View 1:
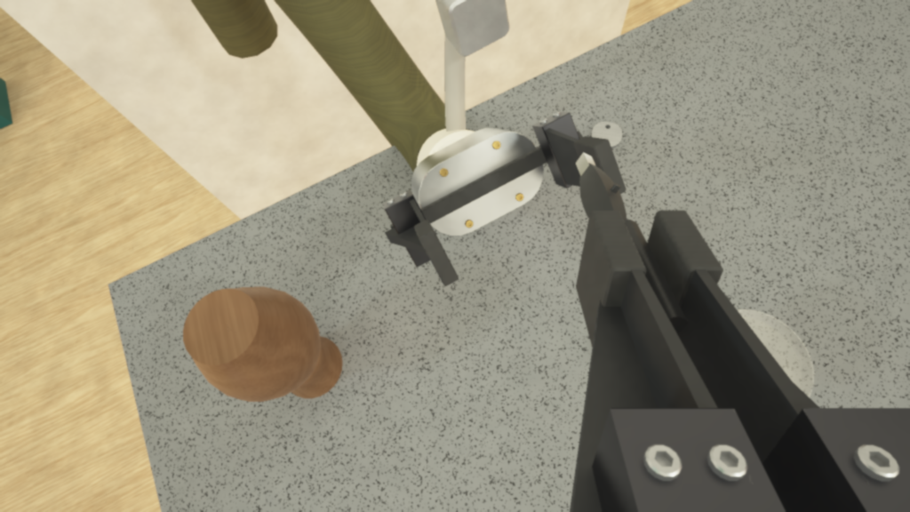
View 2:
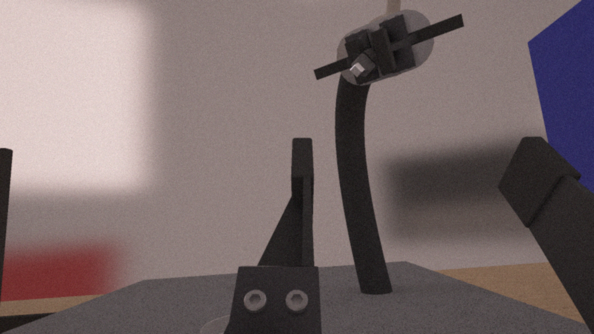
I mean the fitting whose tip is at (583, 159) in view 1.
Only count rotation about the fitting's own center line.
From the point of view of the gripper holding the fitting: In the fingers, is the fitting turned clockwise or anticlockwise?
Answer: Clockwise
